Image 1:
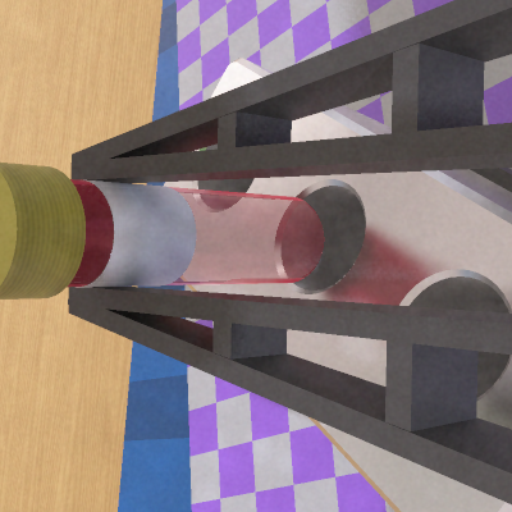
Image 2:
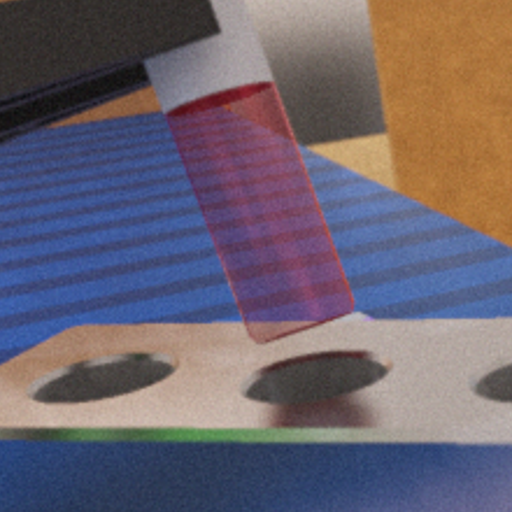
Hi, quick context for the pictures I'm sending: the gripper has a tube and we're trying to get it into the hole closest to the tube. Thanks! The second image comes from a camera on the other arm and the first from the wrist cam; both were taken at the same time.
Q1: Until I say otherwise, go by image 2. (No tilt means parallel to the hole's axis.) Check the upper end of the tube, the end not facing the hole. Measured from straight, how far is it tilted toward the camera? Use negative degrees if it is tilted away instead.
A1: -14°
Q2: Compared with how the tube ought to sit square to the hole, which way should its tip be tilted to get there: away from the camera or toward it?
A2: Away from the camera
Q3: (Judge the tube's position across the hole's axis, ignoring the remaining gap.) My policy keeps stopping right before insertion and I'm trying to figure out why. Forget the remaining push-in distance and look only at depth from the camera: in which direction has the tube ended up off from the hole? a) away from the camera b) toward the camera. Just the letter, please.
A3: a
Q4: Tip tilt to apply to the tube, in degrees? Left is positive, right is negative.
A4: +10°
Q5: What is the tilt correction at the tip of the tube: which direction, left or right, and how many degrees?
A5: Left, 10°
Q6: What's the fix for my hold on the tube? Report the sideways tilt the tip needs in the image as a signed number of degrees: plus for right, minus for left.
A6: -10°
